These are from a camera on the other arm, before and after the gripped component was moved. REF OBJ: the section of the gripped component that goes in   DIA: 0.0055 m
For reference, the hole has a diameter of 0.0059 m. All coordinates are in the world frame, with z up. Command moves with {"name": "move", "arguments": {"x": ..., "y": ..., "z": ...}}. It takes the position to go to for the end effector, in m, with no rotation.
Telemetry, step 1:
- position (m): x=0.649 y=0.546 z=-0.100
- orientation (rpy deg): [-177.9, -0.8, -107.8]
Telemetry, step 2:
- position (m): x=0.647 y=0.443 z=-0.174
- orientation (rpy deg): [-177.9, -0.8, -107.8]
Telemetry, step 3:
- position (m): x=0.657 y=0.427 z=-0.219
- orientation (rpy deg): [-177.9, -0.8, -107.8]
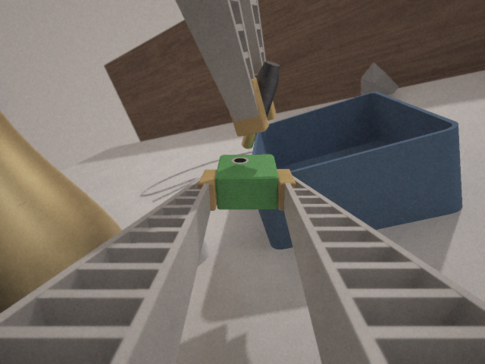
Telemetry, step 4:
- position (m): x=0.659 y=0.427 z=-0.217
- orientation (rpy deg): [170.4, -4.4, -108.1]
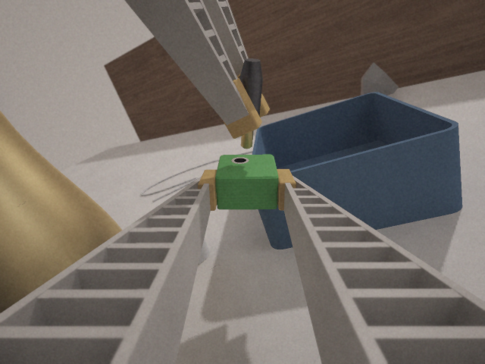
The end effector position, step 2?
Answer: x=0.647 y=0.443 z=-0.174
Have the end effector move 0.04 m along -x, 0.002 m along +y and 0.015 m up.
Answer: {"name": "move", "arguments": {"x": 0.619, "y": 0.429, "z": -0.202}}
